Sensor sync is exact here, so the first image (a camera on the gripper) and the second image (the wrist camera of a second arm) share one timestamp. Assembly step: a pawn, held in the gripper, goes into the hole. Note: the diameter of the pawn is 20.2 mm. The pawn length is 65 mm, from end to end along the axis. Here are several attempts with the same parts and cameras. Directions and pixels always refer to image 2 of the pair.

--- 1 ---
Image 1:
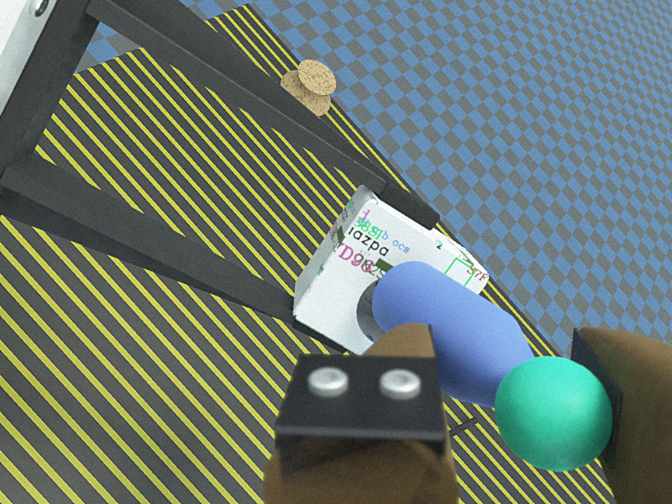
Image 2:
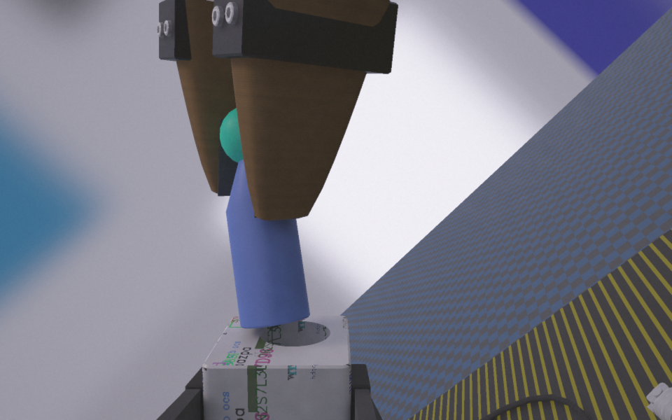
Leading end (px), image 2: (275, 321)
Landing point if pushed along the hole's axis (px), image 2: (276, 333)
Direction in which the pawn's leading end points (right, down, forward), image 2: [0.15, 0.98, -0.11]

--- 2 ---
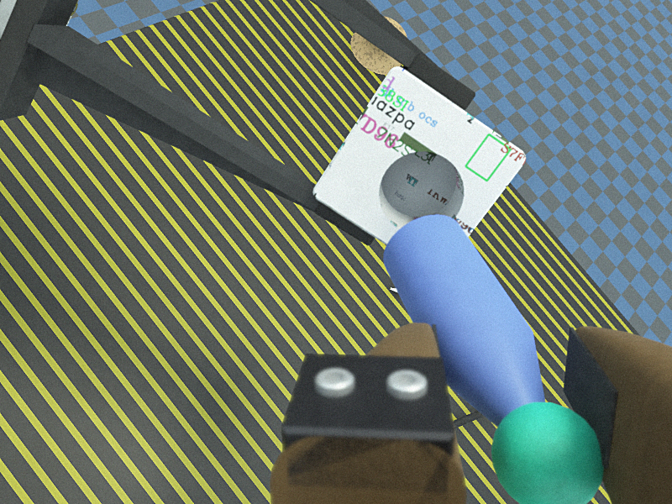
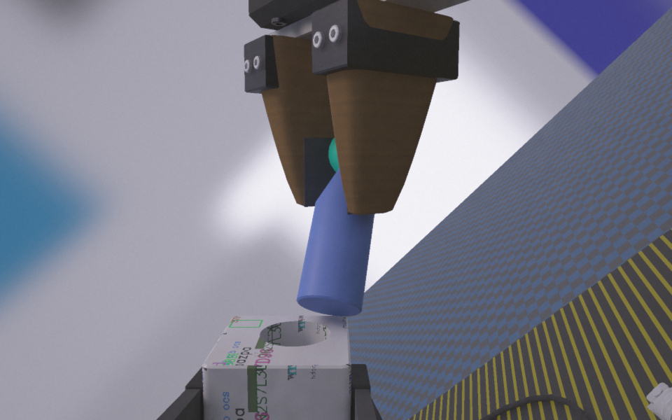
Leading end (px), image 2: (328, 307)
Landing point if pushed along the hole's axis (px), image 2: (328, 324)
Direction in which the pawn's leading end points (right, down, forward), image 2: [-0.15, 0.89, -0.43]

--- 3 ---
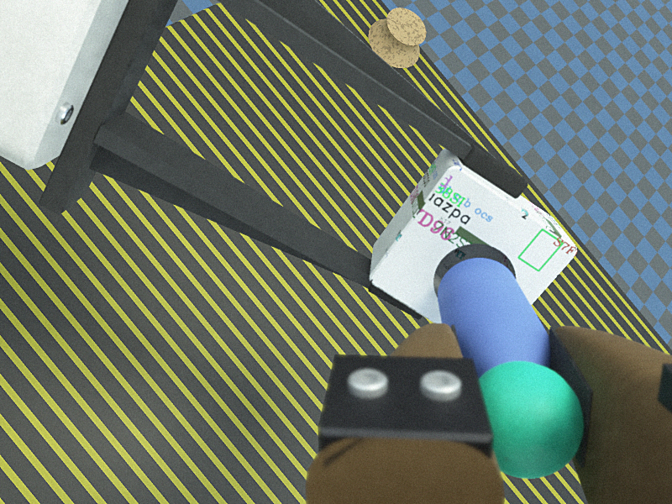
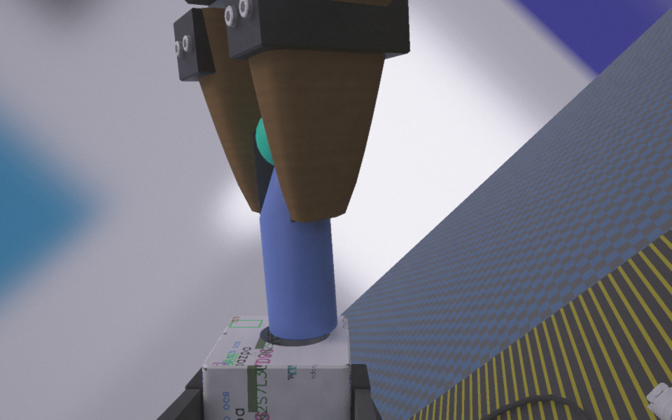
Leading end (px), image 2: (303, 326)
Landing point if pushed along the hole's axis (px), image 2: (303, 329)
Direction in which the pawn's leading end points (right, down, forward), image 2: [0.07, 0.99, 0.15]

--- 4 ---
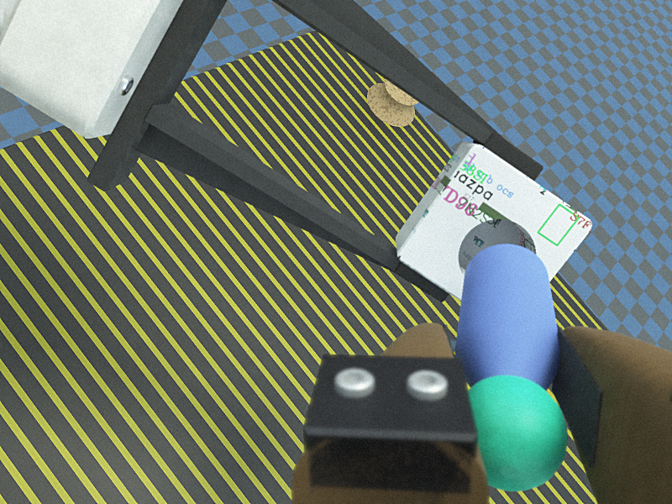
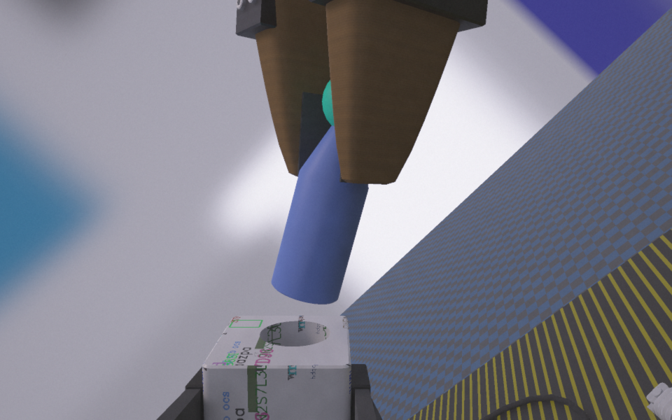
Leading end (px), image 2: (304, 290)
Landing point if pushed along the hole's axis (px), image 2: (304, 330)
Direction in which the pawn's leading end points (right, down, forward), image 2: [-0.26, 0.96, 0.14]
